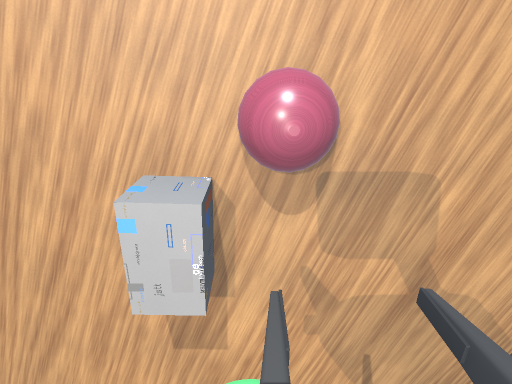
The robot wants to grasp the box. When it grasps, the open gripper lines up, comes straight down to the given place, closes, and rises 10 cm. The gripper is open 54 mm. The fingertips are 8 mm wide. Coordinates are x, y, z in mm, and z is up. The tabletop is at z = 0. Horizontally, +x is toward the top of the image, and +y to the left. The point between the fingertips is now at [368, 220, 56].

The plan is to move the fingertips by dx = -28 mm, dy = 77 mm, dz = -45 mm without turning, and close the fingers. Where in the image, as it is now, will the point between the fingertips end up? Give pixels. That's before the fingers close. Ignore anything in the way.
[185, 278]

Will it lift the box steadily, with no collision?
Yes.
